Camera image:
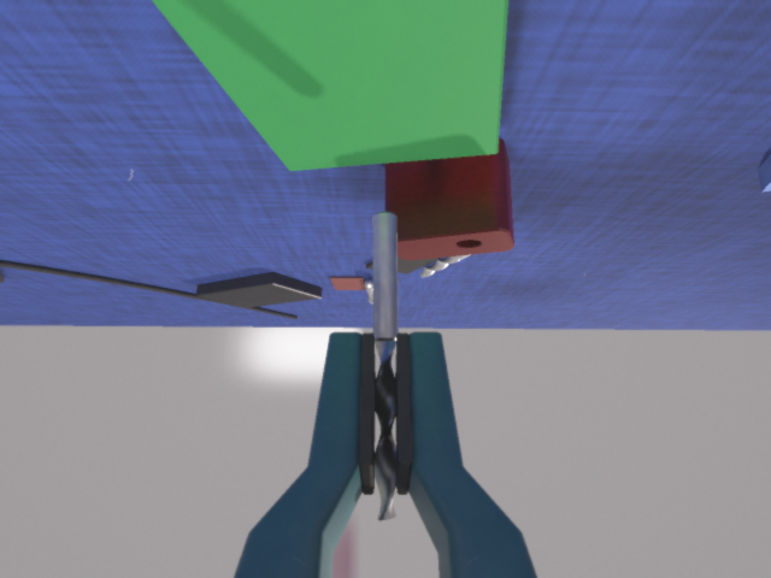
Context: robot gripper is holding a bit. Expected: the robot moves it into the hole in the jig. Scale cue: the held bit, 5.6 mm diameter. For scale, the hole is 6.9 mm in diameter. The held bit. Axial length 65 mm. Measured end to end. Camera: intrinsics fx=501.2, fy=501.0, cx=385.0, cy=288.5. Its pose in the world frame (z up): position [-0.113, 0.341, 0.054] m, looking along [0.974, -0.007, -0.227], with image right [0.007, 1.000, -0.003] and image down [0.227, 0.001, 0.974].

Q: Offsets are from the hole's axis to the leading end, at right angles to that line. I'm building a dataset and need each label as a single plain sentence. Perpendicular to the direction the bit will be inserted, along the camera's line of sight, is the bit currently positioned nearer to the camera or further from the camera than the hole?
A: It is positioned nearer to the camera.
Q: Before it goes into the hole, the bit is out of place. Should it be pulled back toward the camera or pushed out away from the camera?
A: Pushed out
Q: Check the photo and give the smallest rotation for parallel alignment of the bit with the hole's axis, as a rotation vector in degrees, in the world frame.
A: [1, -1, 0]
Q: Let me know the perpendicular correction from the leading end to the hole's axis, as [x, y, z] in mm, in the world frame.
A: [24.8, 23.1, 0.0]
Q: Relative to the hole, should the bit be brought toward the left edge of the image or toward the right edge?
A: It should be brought toward the right edge.
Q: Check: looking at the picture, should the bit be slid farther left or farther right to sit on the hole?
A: Farther right
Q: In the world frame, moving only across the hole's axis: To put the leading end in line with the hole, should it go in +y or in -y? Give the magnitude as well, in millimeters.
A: 23 mm +y
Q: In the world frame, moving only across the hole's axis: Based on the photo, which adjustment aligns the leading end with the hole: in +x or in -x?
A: +x
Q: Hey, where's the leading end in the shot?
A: (384, 215)
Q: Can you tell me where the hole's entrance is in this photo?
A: (468, 244)
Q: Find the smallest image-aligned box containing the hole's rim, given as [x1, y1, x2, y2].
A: [456, 240, 481, 248]
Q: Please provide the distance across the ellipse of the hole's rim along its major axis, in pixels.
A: 25
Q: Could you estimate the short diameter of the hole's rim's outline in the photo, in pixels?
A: 8
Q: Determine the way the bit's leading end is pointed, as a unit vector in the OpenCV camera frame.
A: [-0.01, -0.98, 0.22]
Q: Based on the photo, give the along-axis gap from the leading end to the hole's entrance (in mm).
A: 1
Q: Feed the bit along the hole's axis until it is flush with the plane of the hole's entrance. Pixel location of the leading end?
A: (384, 210)
